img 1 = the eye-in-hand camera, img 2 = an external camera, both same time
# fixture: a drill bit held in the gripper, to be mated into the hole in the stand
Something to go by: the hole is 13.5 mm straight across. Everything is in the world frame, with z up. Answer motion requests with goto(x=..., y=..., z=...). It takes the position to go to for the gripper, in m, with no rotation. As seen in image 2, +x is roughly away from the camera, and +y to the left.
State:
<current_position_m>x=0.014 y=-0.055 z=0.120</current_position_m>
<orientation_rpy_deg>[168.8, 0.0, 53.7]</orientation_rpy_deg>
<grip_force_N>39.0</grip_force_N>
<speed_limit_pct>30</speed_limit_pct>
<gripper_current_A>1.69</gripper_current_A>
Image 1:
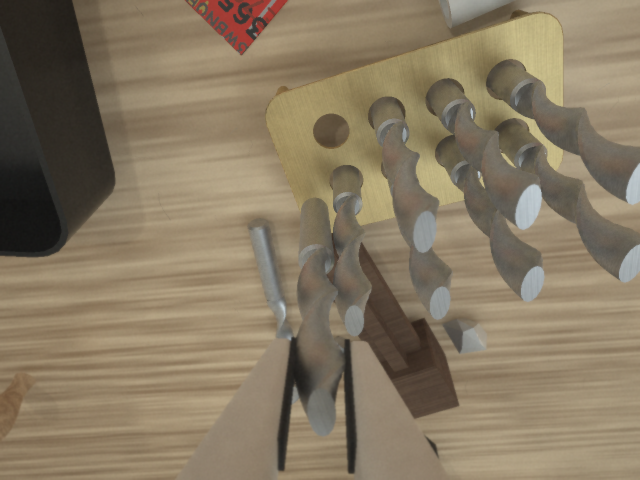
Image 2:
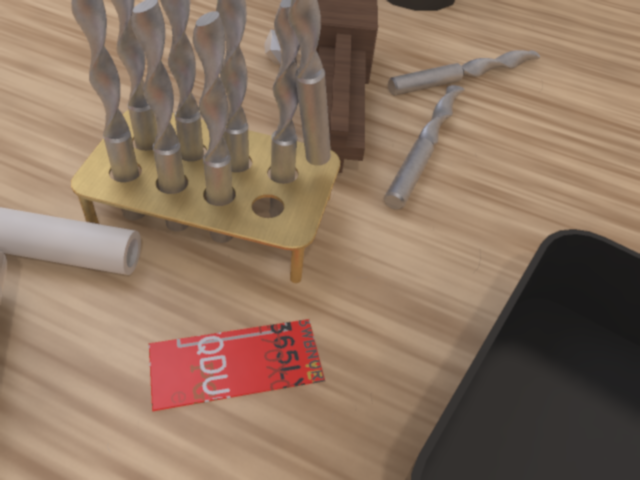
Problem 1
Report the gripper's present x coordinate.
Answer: 0.014
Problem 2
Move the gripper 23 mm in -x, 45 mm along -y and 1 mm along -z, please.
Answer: goto(x=-0.009, y=-0.100, z=0.119)
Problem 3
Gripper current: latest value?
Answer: 1.69 A
